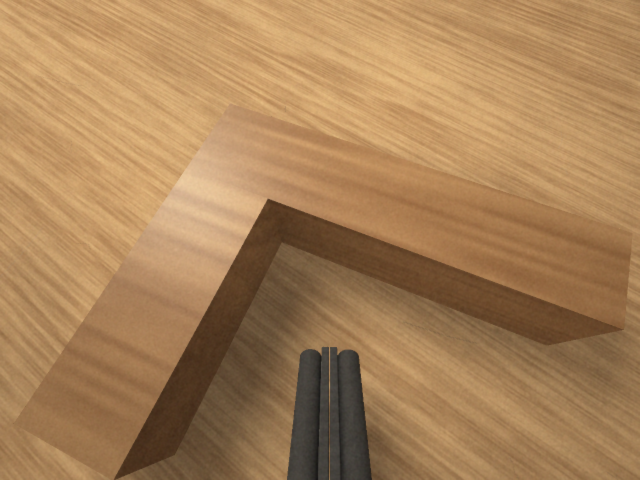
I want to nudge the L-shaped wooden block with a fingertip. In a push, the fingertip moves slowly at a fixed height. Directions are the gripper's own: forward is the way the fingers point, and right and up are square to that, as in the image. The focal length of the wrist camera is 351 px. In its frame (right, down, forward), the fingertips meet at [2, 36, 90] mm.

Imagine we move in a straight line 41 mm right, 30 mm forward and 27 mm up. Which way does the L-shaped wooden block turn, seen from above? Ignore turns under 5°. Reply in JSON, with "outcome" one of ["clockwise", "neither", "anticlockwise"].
{"outcome": "anticlockwise"}

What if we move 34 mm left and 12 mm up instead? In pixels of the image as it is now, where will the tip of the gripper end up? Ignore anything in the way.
[192, 341]
